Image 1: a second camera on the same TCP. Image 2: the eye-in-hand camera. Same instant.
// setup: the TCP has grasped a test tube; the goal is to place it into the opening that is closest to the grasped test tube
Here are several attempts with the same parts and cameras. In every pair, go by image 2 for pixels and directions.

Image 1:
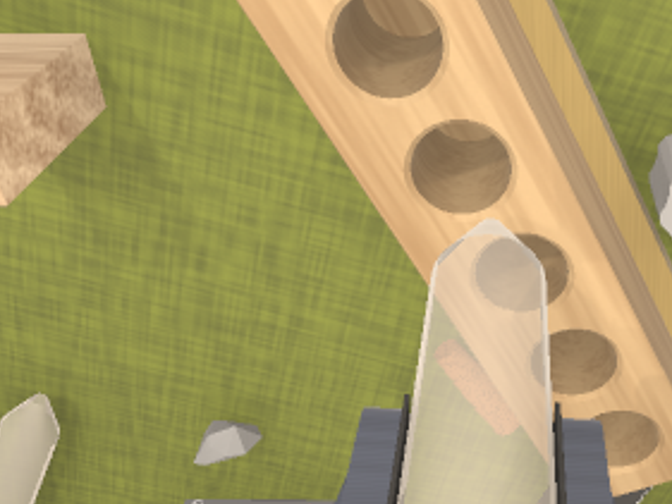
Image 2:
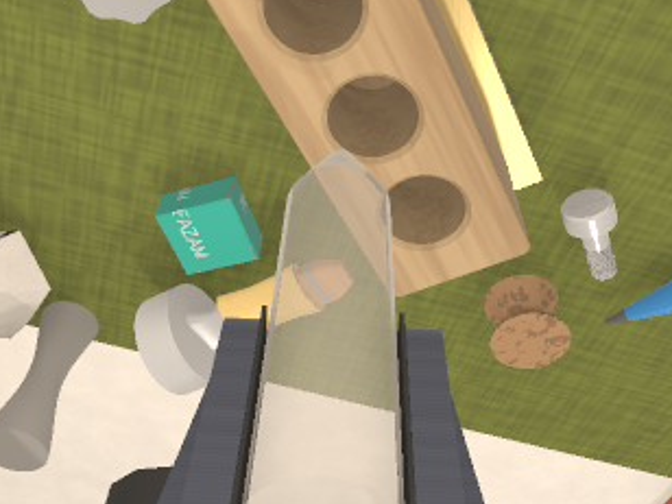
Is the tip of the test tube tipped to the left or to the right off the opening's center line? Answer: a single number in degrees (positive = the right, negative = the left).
0
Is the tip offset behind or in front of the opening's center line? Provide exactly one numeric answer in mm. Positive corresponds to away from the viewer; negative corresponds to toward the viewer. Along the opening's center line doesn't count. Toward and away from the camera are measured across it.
-1.5
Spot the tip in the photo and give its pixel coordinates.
x=340, y=159
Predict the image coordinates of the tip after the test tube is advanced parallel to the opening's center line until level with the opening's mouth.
x=342, y=114

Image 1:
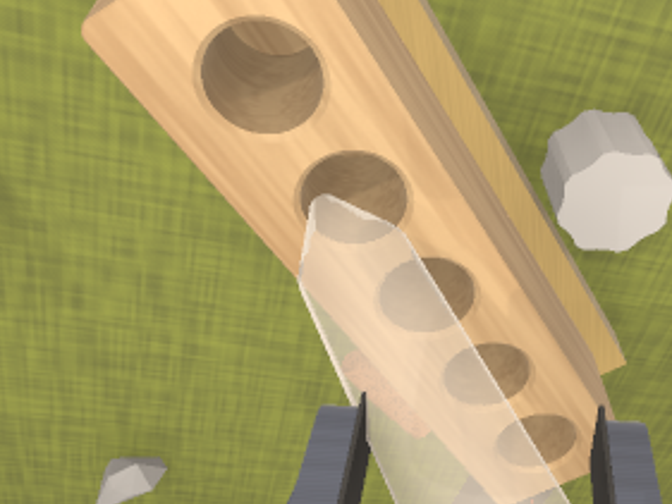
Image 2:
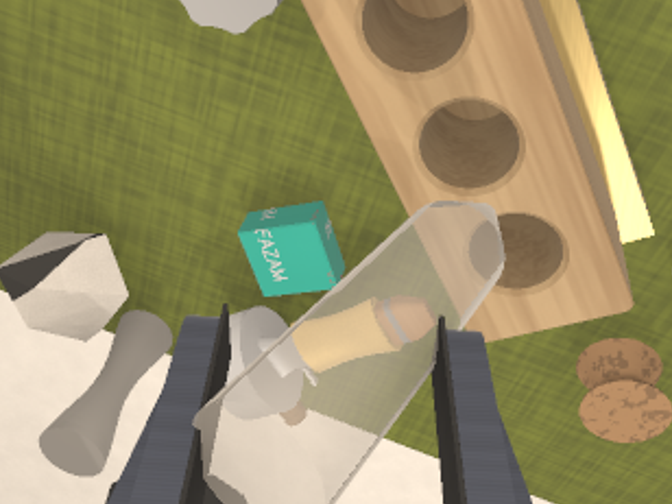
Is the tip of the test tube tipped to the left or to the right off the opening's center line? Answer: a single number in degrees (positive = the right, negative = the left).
18
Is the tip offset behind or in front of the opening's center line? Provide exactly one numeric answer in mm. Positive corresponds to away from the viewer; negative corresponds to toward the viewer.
7.8
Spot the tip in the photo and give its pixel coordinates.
x=484, y=214
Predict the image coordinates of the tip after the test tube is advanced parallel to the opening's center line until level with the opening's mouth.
x=486, y=183

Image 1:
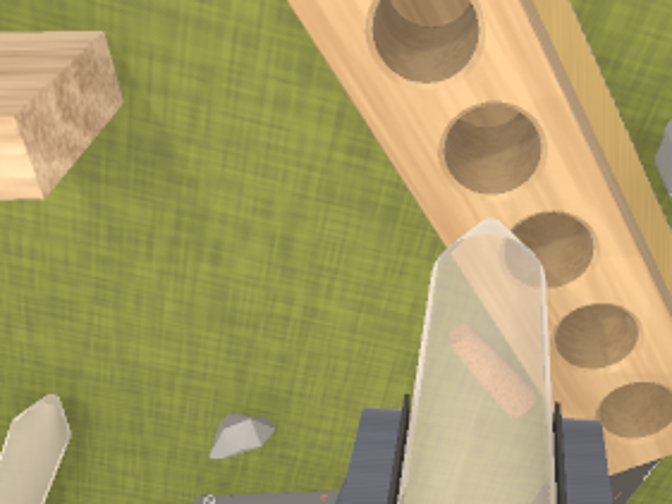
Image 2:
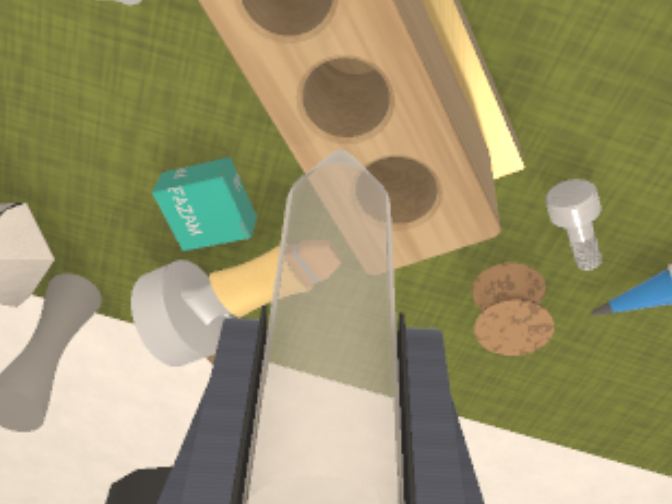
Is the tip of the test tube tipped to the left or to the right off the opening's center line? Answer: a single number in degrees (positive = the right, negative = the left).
-3
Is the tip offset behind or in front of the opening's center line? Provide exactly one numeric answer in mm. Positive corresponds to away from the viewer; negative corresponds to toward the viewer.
-1.6
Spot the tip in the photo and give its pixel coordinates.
x=340, y=159
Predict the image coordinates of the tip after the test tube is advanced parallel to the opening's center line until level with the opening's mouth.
x=350, y=96

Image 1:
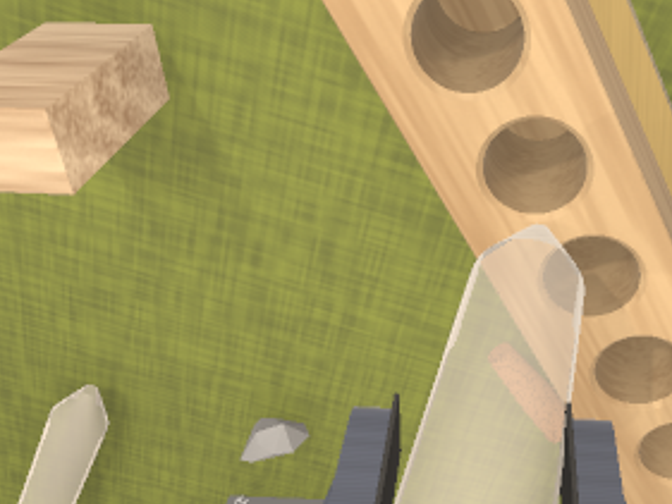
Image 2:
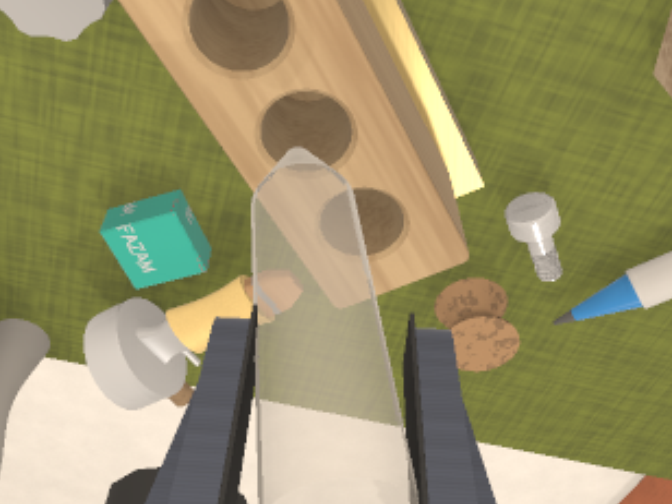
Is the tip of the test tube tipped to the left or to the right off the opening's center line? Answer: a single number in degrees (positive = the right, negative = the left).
-5
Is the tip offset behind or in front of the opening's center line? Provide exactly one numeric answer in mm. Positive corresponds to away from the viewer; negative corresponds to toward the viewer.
-4.4
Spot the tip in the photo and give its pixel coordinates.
x=297, y=157
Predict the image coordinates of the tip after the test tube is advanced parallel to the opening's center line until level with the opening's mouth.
x=299, y=117
